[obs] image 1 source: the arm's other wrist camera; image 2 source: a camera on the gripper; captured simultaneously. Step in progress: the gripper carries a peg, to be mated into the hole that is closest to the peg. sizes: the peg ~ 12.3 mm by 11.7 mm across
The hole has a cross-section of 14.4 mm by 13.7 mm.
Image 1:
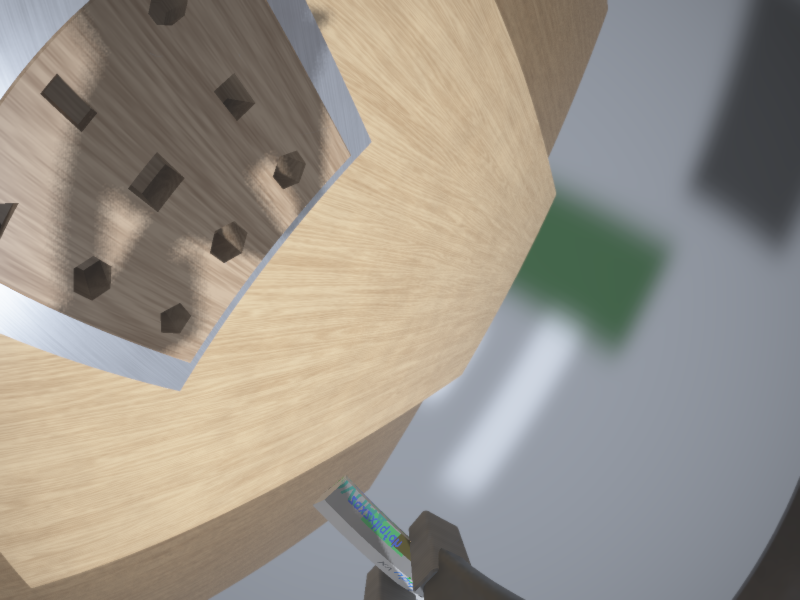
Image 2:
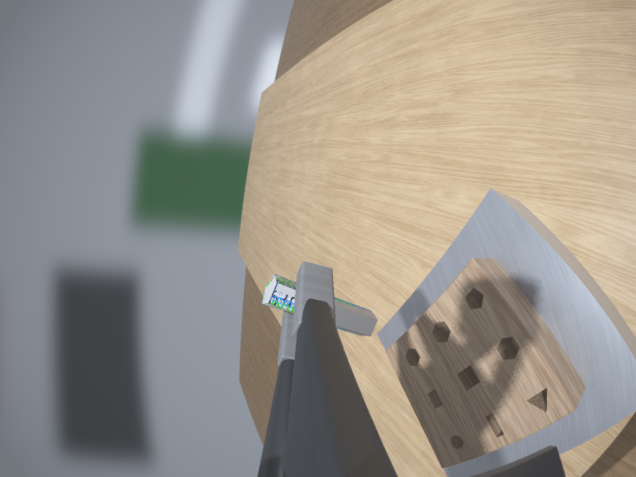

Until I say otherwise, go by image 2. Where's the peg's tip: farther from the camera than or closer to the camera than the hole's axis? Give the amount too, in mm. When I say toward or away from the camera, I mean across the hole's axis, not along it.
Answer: 1.6 mm farther
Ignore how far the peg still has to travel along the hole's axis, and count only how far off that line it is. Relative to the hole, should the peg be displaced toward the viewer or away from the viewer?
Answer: Toward the viewer
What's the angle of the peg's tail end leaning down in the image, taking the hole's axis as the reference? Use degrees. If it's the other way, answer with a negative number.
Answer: -21
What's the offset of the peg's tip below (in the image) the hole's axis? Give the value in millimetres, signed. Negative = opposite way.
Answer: +2.2
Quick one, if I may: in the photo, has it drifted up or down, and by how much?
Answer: Down, 2.2 mm
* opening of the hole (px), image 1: (174, 319)
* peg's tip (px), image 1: (331, 489)
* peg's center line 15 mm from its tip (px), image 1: (371, 529)
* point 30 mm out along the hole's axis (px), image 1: (208, 366)
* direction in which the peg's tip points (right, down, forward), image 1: [-0.67, -0.73, 0.15]
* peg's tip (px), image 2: (367, 324)
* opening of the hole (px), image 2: (474, 299)
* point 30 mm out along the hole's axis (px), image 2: (448, 305)
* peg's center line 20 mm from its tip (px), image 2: (329, 311)
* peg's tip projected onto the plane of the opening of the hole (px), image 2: (473, 303)
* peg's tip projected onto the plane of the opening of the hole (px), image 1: (175, 313)
